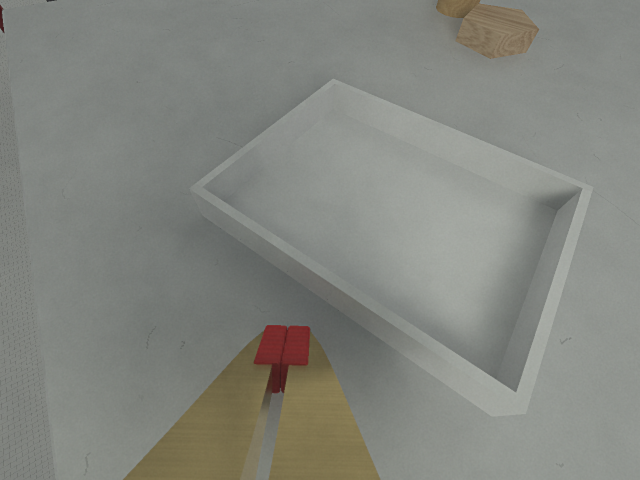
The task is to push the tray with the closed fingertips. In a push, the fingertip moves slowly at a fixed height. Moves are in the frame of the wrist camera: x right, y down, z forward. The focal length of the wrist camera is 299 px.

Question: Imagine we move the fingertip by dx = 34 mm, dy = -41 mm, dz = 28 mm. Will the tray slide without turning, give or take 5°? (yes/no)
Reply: yes
